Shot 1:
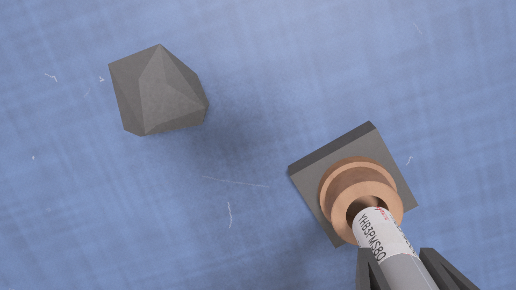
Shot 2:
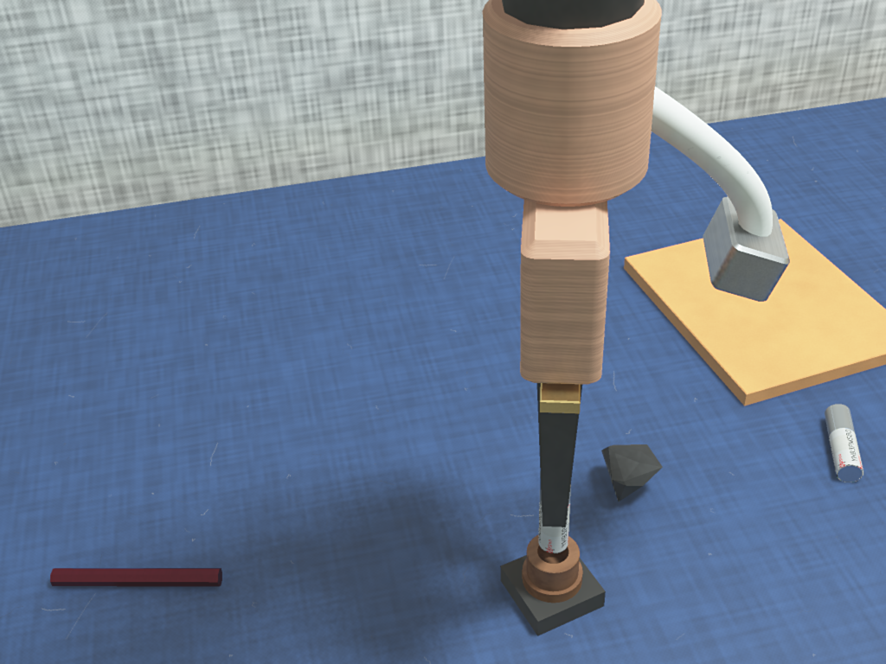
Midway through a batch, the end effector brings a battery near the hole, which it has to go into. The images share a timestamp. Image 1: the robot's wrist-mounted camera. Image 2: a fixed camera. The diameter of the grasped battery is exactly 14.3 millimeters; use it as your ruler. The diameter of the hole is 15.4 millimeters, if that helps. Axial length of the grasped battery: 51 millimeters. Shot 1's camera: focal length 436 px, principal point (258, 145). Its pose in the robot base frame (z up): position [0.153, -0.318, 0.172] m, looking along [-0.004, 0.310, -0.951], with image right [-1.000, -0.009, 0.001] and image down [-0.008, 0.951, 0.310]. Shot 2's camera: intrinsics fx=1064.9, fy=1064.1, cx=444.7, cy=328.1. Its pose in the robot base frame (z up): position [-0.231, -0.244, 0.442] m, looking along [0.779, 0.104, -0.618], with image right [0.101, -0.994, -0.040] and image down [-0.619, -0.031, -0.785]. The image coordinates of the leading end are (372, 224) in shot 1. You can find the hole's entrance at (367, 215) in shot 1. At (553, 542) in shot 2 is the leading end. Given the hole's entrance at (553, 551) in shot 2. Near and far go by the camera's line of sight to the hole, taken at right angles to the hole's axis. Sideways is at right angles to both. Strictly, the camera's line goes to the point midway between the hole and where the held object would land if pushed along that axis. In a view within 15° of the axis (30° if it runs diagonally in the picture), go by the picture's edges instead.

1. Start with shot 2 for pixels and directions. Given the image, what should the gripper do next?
It's lined up and straight, so guide it straight in.
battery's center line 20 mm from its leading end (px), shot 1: (390, 257)
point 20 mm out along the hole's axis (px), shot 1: (382, 244)
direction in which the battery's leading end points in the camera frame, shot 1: [0.00, -0.31, 0.95]
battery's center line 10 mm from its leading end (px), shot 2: (553, 528)
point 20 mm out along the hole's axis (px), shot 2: (554, 523)
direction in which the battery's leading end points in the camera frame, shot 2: [0.04, 0.78, 0.62]
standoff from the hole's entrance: 7.1 mm
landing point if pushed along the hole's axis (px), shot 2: (552, 551)
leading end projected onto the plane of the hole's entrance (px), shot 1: (367, 215)
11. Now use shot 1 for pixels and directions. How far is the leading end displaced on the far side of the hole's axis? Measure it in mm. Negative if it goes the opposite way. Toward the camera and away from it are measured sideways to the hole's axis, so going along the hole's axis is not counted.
0.1
